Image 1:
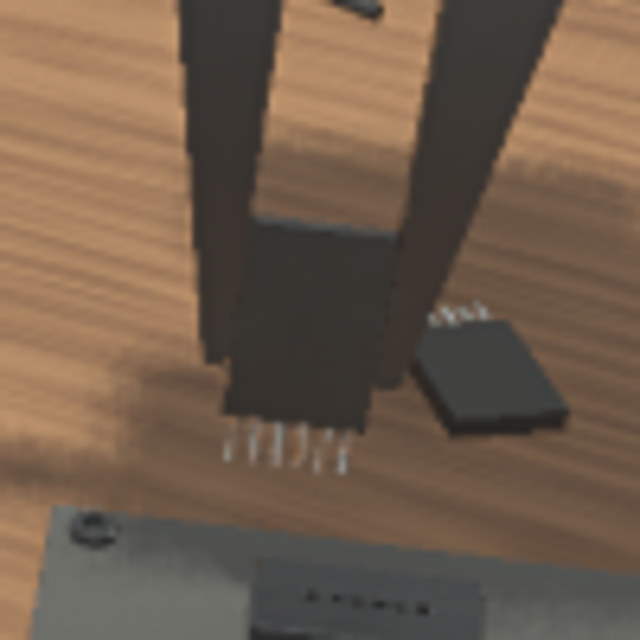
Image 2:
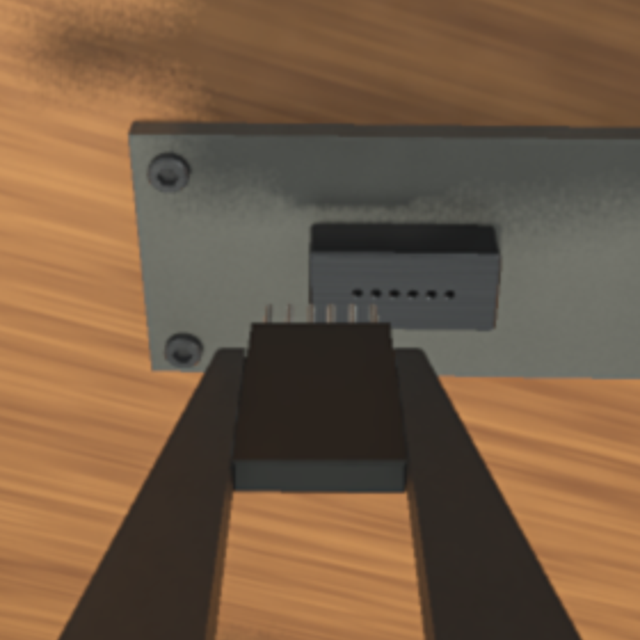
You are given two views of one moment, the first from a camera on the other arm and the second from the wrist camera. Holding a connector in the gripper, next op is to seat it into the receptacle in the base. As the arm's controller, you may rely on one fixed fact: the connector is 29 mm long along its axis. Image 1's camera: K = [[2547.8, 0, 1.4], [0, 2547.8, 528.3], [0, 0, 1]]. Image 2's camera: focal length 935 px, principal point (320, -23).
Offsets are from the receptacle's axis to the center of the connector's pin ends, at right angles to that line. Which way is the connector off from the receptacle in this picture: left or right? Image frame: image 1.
left

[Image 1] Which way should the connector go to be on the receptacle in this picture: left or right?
right

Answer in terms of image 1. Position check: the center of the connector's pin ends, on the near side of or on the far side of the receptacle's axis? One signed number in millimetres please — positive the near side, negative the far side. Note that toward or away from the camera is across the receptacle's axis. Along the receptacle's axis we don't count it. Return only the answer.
-7

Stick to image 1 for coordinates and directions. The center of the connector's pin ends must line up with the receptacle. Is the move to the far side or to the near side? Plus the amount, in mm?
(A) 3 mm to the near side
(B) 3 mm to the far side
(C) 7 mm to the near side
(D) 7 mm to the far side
C

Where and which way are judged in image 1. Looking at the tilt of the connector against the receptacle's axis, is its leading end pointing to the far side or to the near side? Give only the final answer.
near side

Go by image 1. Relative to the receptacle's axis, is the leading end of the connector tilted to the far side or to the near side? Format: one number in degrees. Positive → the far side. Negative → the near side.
-12
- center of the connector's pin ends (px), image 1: (285, 465)
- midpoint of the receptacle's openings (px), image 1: (367, 602)
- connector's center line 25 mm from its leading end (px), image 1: (319, 258)
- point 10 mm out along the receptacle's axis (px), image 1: (380, 532)
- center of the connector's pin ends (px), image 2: (321, 307)
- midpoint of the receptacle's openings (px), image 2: (403, 294)
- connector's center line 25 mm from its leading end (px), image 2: (319, 451)
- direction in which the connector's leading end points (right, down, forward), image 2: [0.01, -0.21, 0.98]
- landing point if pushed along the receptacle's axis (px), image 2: (323, 244)
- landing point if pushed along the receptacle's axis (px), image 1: (273, 546)

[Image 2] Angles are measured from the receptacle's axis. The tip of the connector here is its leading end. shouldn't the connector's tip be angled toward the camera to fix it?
yes

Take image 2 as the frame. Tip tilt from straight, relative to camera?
12° away from the camera.

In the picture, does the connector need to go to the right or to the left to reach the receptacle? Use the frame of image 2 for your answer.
It needs to go to the right.

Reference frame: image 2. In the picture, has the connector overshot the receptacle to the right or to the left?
It has overshot to the left.
